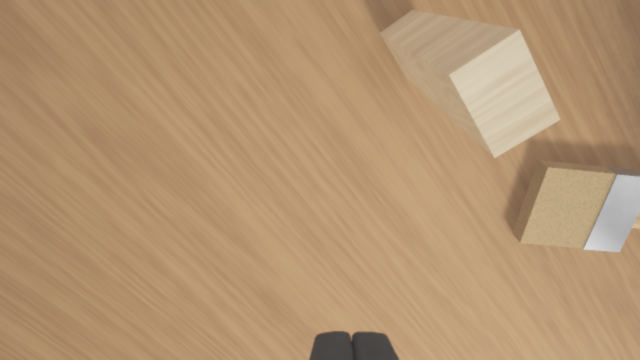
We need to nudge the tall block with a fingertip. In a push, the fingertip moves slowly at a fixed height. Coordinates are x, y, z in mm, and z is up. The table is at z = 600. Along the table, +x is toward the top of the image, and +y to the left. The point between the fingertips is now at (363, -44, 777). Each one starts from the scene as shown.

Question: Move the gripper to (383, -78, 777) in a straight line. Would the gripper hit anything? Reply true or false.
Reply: false

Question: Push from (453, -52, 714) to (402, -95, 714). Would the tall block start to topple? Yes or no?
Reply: Yes
